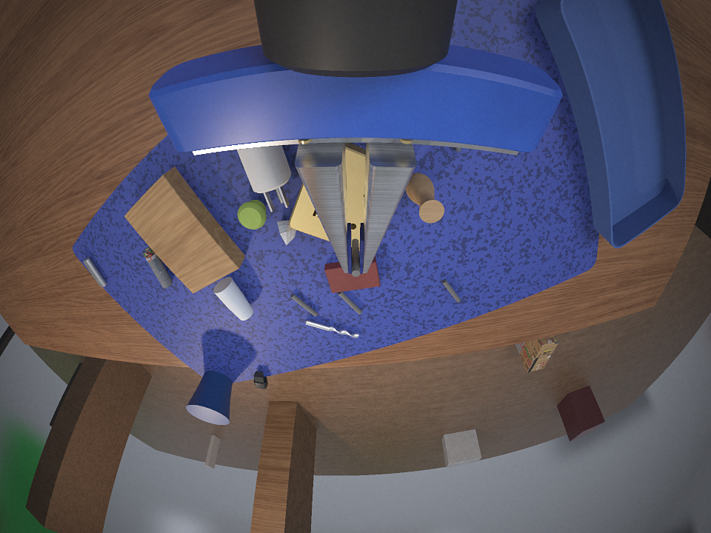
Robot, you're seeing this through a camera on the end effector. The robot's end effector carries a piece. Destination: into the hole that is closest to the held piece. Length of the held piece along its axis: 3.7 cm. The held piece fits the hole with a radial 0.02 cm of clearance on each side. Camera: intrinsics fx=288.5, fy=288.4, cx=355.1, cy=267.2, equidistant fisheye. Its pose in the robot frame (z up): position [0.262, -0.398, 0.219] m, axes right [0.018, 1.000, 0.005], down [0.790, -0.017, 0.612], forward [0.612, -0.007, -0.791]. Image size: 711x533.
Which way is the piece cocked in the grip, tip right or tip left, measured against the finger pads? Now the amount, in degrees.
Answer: left, 1°
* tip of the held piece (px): [355, 241]
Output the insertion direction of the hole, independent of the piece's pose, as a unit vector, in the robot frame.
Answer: [0.00, 0.00, -1.00]
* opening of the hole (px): [352, 226]
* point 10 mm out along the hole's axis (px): [352, 232]
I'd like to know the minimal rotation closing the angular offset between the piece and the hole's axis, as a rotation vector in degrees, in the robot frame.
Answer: [0, 0, 0]
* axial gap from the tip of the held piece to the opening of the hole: 26 mm
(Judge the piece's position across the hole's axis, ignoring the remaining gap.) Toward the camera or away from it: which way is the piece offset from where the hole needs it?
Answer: Toward
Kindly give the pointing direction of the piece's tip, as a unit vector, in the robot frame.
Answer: [0.01, -0.01, -1.00]
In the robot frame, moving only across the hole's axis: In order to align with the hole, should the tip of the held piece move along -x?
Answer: no
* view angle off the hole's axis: 30°
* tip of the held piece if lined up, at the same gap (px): [352, 243]
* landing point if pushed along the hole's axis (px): [355, 224]
